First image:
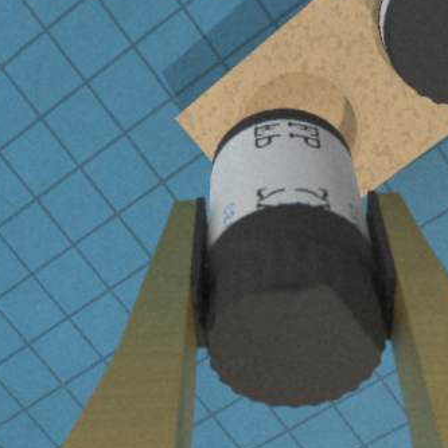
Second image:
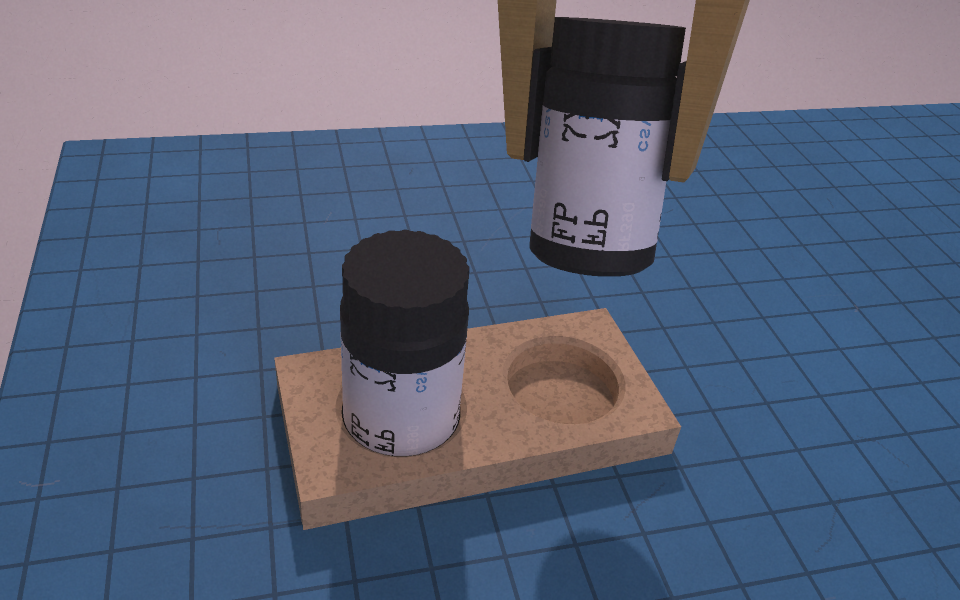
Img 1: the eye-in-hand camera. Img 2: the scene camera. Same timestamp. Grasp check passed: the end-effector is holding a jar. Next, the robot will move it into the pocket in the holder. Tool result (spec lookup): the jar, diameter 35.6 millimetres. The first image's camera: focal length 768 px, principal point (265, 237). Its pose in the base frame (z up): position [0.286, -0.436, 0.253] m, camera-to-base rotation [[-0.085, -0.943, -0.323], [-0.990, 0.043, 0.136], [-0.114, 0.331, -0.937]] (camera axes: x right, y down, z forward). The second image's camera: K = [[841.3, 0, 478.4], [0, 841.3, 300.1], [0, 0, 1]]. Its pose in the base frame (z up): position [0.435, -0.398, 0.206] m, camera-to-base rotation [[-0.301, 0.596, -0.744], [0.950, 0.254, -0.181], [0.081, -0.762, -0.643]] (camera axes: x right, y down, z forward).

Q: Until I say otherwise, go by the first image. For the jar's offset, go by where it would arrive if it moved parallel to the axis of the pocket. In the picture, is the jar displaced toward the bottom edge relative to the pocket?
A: No
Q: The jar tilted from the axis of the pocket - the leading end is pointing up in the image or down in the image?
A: Up
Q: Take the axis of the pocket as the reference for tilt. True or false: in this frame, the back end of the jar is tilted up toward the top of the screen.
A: False
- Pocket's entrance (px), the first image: (298, 131)
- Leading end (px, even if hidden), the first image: (281, 166)
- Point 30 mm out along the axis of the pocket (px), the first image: (290, 153)
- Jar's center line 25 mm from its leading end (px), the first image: (286, 224)
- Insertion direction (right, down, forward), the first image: [0.11, -0.33, 0.94]
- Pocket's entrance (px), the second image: (564, 377)
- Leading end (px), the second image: (590, 258)
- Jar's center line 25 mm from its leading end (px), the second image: (601, 172)
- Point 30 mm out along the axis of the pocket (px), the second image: (578, 308)
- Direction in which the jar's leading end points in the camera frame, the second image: [-0.07, 0.93, 0.35]
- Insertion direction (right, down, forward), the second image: [-0.08, 0.76, 0.64]
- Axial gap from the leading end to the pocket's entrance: 50 mm
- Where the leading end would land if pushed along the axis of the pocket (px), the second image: (564, 380)
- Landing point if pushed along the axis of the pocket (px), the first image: (296, 128)
